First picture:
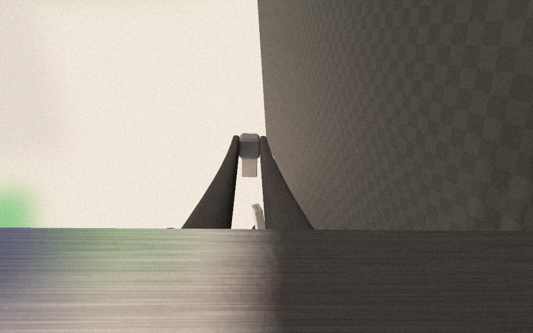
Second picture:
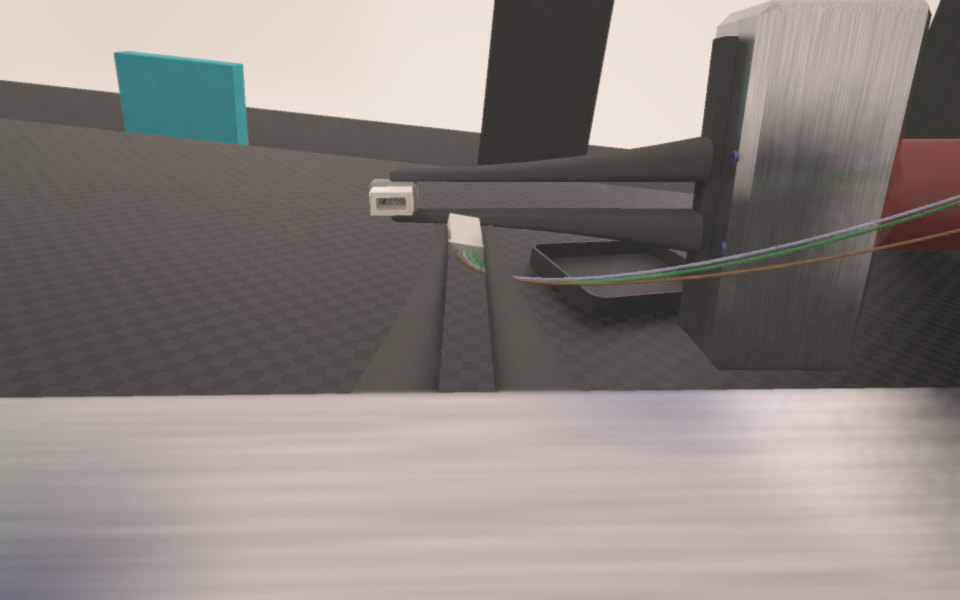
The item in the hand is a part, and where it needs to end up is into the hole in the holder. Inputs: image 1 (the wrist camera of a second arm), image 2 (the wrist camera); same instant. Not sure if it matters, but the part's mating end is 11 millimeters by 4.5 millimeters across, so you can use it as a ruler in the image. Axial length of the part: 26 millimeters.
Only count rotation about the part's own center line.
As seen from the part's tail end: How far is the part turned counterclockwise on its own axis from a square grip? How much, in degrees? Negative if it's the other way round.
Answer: -11
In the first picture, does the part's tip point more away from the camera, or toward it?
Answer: toward
